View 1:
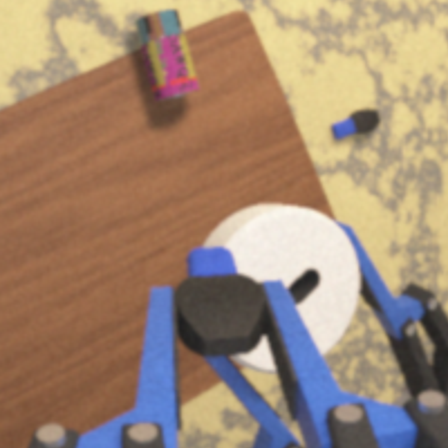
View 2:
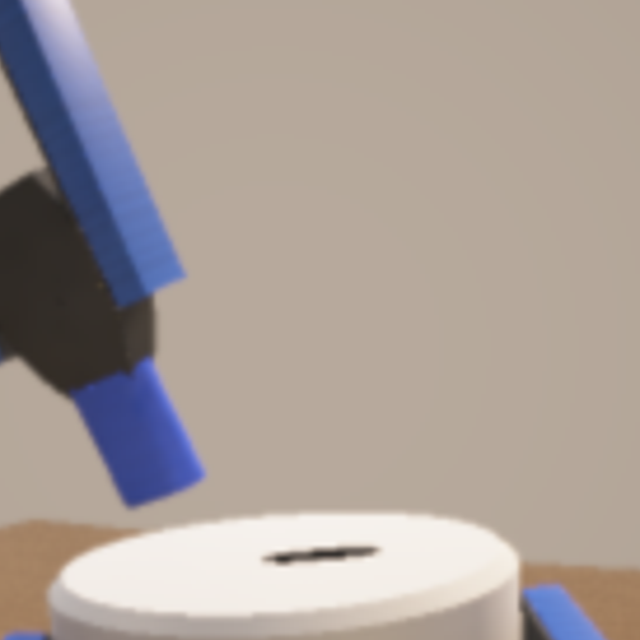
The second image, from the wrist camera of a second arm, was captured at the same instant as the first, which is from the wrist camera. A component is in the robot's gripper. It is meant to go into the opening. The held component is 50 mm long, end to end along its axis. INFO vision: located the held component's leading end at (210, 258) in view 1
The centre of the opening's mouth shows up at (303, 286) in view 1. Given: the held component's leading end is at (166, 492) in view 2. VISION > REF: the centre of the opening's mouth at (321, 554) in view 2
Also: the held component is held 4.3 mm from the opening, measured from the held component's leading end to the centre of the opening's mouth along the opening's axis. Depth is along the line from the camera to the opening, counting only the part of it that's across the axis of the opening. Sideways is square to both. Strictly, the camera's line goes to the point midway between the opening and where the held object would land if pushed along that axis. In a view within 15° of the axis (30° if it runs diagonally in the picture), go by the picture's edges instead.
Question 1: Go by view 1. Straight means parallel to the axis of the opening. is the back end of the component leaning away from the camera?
no

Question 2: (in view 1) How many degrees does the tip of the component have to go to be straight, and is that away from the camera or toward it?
9°, toward the camera

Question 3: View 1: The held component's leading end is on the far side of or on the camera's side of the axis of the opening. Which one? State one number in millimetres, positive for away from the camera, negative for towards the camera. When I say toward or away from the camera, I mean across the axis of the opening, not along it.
-36.7

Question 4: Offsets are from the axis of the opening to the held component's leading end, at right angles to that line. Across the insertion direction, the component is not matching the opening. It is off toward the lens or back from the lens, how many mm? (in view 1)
Toward the lens, 36.7 mm.

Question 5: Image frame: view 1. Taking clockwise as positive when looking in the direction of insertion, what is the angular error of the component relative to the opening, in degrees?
34°

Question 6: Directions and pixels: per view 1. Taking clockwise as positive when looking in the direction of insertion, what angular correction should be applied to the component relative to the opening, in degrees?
-34°
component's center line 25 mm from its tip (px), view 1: (217, 296)
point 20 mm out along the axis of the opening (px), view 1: (335, 298)
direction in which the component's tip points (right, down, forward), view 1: [-0.06, -0.23, 0.97]
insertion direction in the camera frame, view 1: [-0.33, 0.01, 0.94]
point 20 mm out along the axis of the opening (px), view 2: (309, 391)
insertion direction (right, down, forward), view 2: [0.07, 1.00, 0.04]
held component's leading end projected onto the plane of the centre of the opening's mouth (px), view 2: (168, 521)
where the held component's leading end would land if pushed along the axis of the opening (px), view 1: (205, 256)

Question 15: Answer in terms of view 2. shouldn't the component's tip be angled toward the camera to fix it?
yes

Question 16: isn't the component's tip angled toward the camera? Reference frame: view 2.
no
